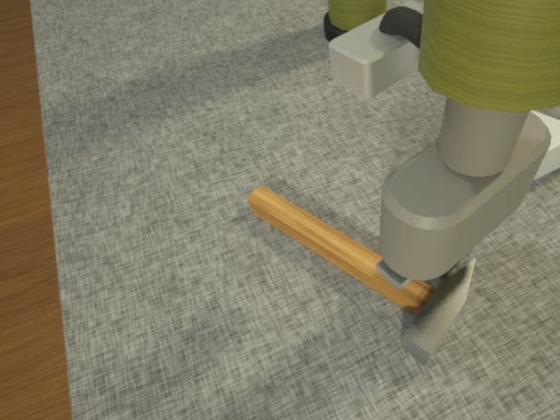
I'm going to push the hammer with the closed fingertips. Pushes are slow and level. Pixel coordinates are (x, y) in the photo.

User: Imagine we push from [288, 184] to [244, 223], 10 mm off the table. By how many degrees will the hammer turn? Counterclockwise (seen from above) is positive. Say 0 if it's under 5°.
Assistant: 16
